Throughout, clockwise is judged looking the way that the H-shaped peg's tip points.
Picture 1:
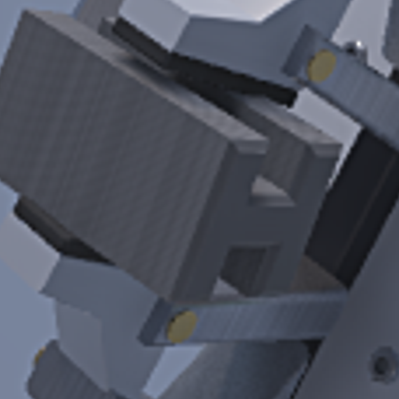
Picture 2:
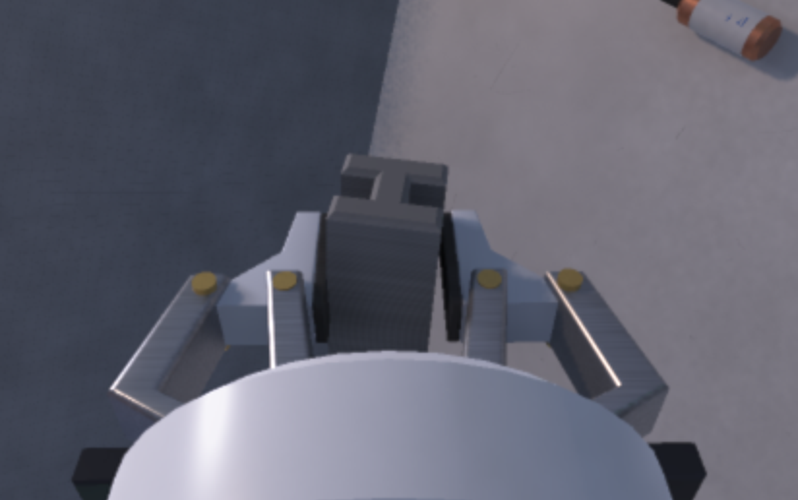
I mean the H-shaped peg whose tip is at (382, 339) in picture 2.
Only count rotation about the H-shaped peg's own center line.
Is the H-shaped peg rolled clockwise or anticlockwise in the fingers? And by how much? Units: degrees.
8 deg clockwise

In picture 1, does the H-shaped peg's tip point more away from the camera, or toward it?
toward
